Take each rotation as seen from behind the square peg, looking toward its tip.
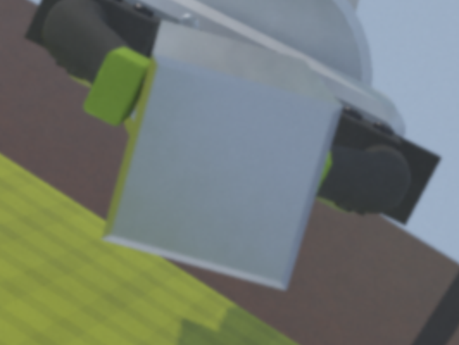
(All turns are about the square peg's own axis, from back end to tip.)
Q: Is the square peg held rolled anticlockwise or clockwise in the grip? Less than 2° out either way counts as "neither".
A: Clockwise

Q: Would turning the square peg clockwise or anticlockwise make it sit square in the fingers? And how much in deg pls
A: 10° anticlockwise
